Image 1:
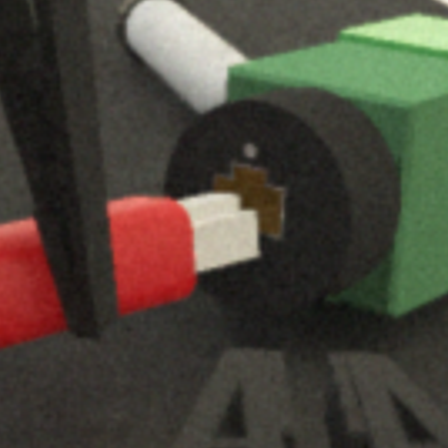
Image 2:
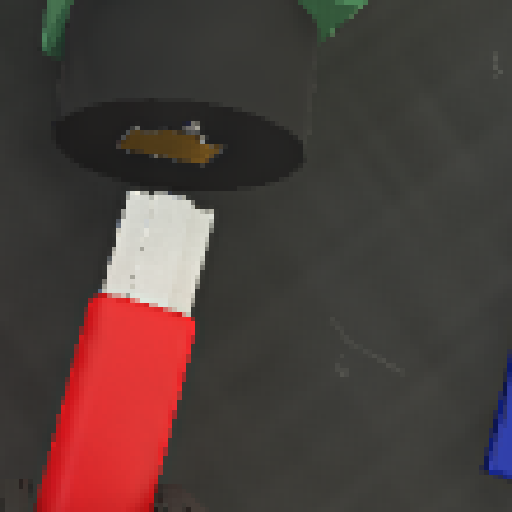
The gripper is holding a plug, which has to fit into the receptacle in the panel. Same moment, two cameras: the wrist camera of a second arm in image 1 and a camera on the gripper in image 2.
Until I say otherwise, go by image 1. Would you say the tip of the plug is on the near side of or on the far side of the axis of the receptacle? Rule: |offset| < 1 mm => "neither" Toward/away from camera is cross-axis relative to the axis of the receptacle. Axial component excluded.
neither

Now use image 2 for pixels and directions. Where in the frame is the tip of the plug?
(168, 208)

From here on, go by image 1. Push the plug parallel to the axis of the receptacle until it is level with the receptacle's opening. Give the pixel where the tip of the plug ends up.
(254, 221)

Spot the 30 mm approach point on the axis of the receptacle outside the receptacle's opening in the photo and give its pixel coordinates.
(132, 244)

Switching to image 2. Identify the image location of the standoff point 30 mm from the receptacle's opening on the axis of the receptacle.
(144, 371)

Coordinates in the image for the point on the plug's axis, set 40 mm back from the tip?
(94, 496)

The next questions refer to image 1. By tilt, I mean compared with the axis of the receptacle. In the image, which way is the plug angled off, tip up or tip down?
Tip down

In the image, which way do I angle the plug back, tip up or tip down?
Tip up

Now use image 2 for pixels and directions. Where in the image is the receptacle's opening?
(169, 147)

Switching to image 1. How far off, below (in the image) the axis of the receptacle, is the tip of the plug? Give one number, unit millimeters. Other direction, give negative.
2.6

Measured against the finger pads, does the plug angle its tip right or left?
right

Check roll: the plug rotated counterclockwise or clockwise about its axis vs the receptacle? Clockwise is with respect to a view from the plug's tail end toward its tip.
counterclockwise

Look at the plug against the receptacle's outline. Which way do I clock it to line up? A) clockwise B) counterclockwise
A

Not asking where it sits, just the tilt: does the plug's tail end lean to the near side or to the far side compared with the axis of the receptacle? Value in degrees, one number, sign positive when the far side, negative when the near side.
7

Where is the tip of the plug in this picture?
(228, 230)

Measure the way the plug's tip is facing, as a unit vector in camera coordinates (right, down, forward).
[0.64, -0.19, 0.75]

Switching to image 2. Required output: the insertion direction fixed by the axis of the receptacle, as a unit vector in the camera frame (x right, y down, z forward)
[0.12, -0.99, 0.06]

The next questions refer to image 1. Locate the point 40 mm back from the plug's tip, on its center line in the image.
(32, 278)

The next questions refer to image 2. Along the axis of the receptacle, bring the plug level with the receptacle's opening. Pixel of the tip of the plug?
(174, 154)

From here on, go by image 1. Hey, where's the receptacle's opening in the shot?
(247, 205)
